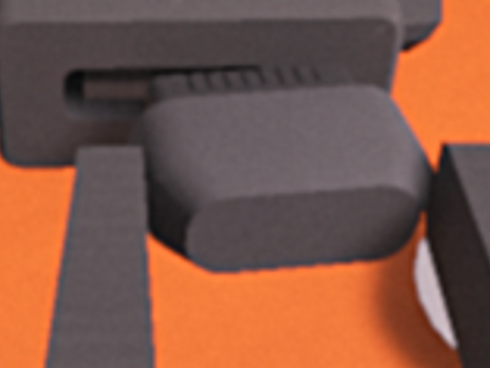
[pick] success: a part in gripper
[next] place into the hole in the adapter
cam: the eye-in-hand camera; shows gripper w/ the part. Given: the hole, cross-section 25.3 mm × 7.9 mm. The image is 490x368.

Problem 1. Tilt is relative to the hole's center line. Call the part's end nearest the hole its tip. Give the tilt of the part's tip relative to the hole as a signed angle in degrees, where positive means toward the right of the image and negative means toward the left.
-6.8°

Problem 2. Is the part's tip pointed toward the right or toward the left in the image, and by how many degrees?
Toward the left, 6.8°

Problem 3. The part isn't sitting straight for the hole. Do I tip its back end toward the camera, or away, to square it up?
Away

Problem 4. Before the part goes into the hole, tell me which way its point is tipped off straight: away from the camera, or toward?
Away

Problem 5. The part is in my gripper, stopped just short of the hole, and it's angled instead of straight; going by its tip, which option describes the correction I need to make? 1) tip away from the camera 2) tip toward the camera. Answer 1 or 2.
2

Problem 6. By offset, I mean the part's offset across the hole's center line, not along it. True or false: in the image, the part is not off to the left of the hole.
True

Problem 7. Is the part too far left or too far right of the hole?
right
